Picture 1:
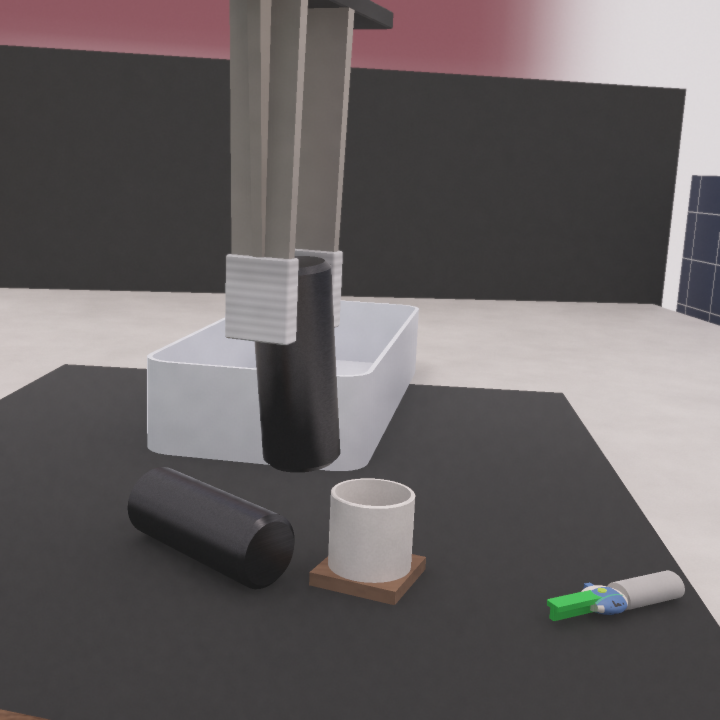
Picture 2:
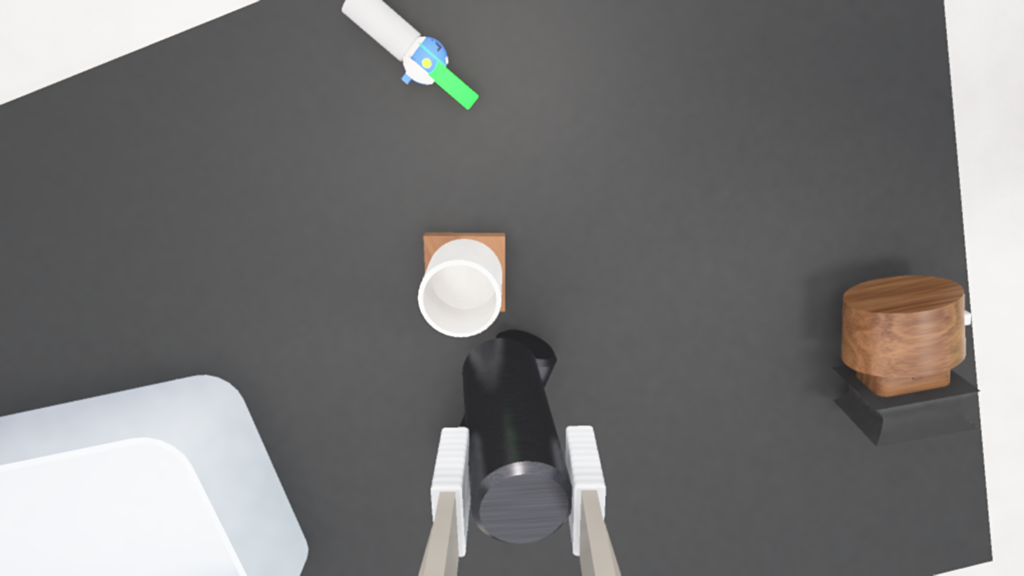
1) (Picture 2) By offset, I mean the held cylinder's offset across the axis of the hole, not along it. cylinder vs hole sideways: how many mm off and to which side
16.9 mm, right

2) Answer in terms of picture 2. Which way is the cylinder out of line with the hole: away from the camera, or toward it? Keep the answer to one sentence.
It is out of line away from the camera.

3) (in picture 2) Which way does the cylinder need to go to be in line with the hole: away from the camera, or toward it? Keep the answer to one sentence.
It needs to go toward the camera.

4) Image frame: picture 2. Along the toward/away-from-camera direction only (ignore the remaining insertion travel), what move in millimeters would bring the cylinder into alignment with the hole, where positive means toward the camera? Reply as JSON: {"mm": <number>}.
{"mm": 19.1}

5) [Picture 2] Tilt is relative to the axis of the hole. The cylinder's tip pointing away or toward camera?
toward

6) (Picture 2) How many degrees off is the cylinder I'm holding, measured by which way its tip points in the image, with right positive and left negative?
-7°

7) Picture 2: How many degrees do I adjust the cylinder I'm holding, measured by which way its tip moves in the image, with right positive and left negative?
7°
